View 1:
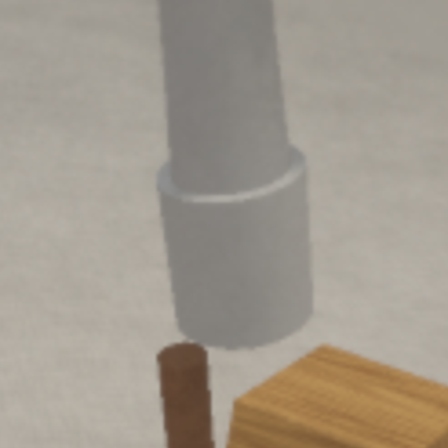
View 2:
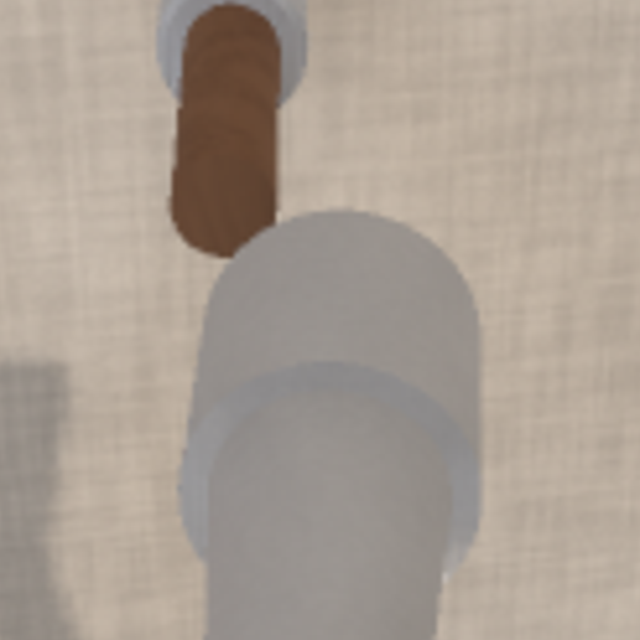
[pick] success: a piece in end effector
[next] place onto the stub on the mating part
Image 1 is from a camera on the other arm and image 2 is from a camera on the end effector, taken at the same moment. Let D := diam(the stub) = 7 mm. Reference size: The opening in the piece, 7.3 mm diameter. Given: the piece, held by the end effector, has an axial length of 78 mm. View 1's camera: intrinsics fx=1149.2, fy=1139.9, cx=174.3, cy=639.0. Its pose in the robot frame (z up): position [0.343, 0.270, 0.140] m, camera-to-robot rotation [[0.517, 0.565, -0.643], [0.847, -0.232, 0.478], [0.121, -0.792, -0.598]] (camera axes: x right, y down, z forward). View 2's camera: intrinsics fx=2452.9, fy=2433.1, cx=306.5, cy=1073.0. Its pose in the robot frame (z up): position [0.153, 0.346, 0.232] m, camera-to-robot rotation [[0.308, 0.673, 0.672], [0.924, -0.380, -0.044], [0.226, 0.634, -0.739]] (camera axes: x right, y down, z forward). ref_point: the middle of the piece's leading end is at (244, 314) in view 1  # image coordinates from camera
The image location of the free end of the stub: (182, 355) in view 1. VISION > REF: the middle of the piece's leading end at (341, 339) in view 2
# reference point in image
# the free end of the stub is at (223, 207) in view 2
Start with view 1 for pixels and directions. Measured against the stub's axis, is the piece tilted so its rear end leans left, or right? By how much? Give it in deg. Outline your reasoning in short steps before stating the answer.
Leading end at (244, 314)
30 mm back along its center line: (221, 73)
If it were straight, that would be at (233, 71)
The difference has a component of 12.1 px left
At about 8.97 px/mm, that's 12.1 / 8.97 = 1.3 mm
Its rear end leans asin(1.3 / 30) = 2° that way, so its leading end points right
=> Left, 2°
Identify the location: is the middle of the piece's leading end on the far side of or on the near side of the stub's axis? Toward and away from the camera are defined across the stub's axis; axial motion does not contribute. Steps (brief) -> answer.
View 1: leading end at (244, 314), stub at (182, 355)
View 2: leading end at (341, 339), stub at (223, 207)
Let g be the gap along the axis, d the offset away from view 1's camera, and s the offset to the right in view 1
s ≈ 8.7 mm
In view 1 it looks 4.4 mm out along the axis: 0.86 g + 0.5 d - 0.02 s = 4.4
In view 2 it looks 7.6 mm out along the axis: 0.43 g - 0.89 d + 0.13 s = 7.6
Solving: g = 7.5 mm, d = -3.7 mm
=> Near side
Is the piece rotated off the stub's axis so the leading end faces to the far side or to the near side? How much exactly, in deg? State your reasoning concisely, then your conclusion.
If it were straight, the piece would be seen about 62° from end-on
It's seen about 61° from end-on
Its rear end leans 62 - 61 = 1° to the near side, so its leading end points to the far side
=> Far side, 1°
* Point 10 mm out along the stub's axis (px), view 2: (219, 279)
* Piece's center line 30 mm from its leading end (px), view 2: (322, 603)
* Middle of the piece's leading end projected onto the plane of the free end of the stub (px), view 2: (340, 285)
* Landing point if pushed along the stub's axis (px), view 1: (246, 364)
